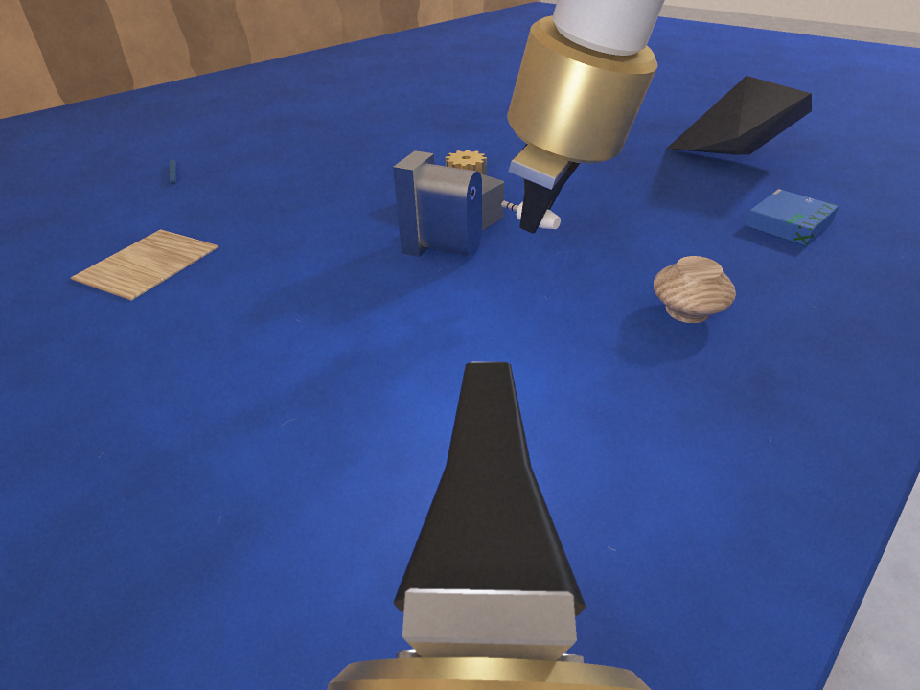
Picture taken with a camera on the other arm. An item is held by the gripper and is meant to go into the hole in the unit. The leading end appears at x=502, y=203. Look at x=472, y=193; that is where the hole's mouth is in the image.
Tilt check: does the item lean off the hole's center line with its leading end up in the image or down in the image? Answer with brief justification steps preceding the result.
Leading end at x=502, y=203
30 mm back along its center line: x=545, y=219
If it were straight, that would be at x=553, y=212
The difference has a component of 7.7 px down in the image
At about 1.9 px/mm, that's 7.7 / 1.9 = 4.1 mm
Its tail end leans asin(4.1 / 30) = 8° that way, so its leading end points up in the image
=> up
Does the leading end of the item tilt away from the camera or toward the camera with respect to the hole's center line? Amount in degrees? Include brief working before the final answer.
If it were straight, the item would be seen about 72° from end-on
It's seen about 54° from end-on
Its tail end leans 72 - 54 = 18° toward the camera, so its leading end points away from the camera
=> 18° away
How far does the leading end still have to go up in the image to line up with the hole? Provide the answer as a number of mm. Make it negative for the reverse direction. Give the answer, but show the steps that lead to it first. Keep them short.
Leading end at x=502, y=203, hole at x=472, y=193
Gap along the axis ≈ 19.1 mm
Pushed straight in, it lands at x=471, y=198
Its miss has a component of 5.4 px down in the image
Scale that way ≈ 1.79 px/mm
Offset = 5.4 / 1.79 = 3.0 mm
=> 3.0
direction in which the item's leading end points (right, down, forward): [-0.72, -0.41, 0.55]
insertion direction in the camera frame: [-0.91, -0.25, 0.33]
